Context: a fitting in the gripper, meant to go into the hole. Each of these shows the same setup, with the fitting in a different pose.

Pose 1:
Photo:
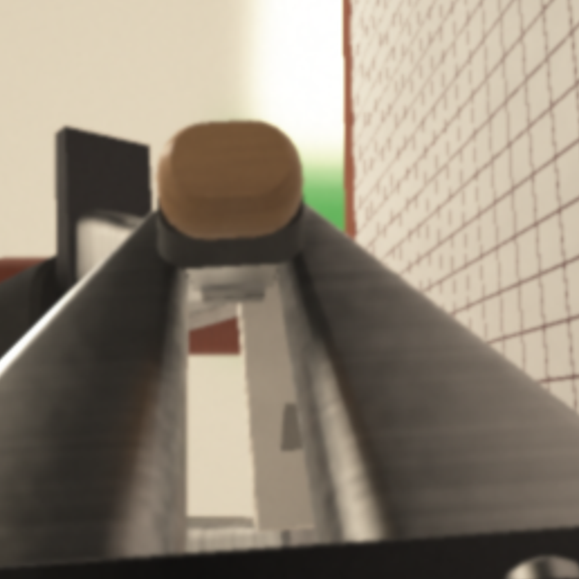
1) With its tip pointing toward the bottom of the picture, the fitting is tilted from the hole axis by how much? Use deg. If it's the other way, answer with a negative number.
0.0
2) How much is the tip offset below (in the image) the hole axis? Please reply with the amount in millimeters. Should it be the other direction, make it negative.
-20
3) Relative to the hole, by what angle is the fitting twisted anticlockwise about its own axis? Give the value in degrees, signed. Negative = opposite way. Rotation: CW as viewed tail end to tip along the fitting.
-0.8
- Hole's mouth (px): (313, 424)

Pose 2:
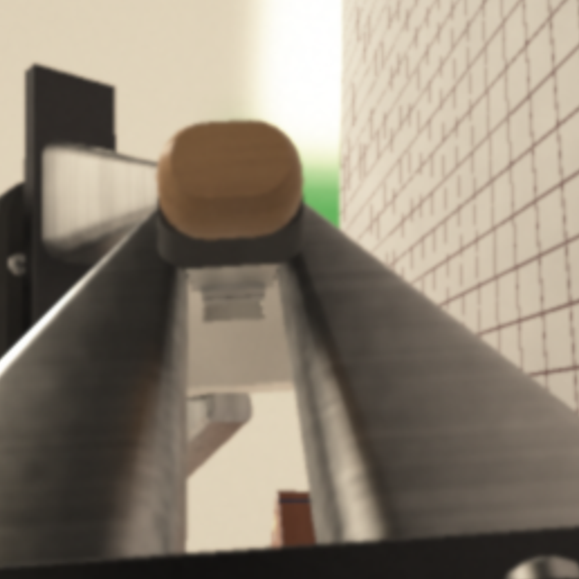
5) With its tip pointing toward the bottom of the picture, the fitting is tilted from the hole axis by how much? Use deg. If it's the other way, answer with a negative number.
0.0
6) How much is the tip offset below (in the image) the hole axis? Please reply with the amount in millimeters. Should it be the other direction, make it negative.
0
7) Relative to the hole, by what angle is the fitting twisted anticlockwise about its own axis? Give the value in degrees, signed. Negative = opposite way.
0.0
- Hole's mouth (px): (232, 299)

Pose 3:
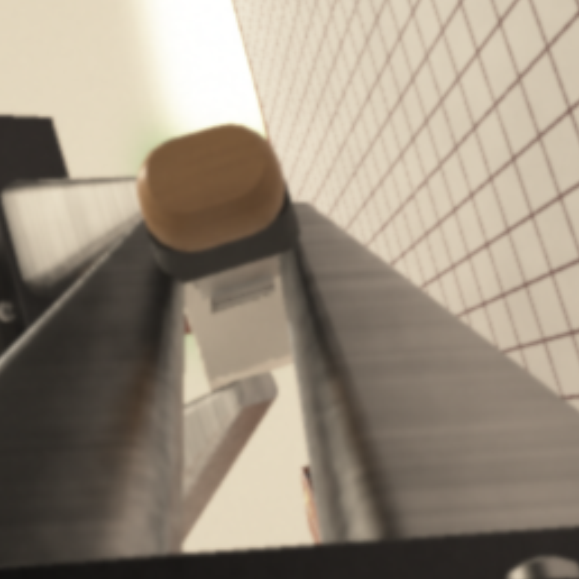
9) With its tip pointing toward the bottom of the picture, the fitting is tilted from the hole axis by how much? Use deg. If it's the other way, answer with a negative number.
-1.3
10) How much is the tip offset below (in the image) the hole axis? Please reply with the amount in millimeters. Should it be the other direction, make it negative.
3
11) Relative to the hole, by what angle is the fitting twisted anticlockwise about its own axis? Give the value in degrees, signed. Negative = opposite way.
-1.7
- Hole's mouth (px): (235, 285)

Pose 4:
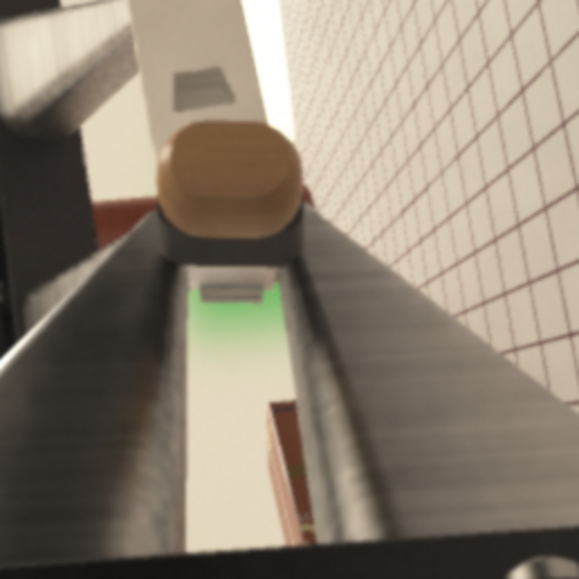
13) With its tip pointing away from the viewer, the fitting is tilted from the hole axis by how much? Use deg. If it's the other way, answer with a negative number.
0.5
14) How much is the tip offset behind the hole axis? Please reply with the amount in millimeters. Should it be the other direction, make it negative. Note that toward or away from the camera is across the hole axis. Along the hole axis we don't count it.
-31
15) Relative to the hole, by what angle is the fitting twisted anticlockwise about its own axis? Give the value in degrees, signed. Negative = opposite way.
-11.6
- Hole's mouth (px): (201, 88)

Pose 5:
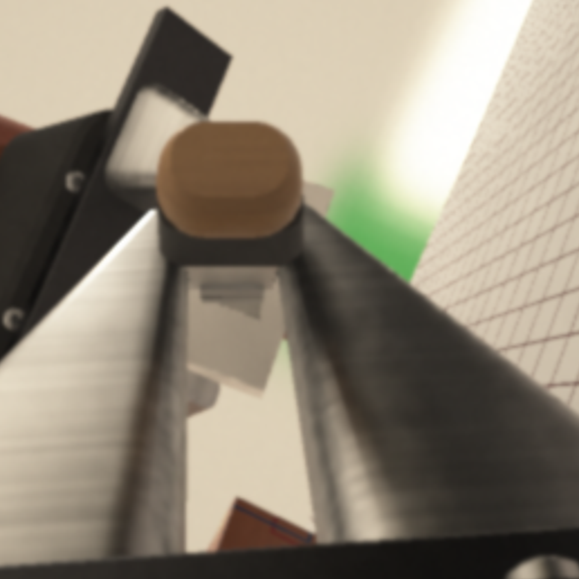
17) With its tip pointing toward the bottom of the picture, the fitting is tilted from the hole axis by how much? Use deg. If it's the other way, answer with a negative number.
0.0
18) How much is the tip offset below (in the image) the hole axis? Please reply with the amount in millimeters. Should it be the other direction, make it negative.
2
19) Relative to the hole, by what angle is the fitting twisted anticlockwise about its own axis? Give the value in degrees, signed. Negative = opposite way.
20.3
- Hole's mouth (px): (237, 289)

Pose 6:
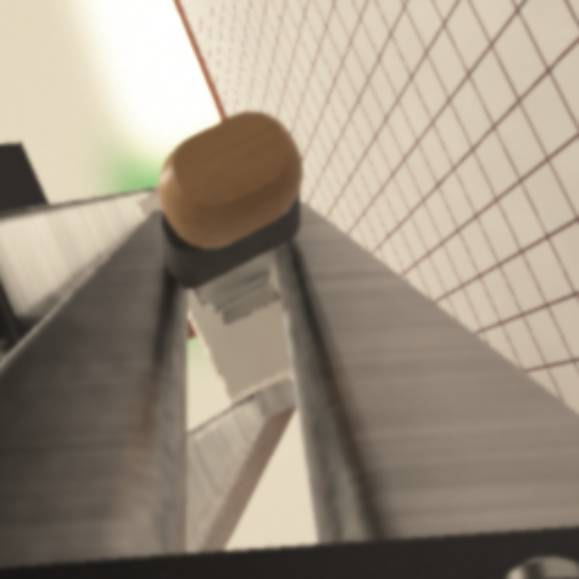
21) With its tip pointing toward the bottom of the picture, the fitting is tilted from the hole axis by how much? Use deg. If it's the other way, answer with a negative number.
0.0
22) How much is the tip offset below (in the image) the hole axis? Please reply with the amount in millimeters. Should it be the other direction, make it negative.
0
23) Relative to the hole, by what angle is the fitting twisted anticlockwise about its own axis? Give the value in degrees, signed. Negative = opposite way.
2.2
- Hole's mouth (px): (244, 293)
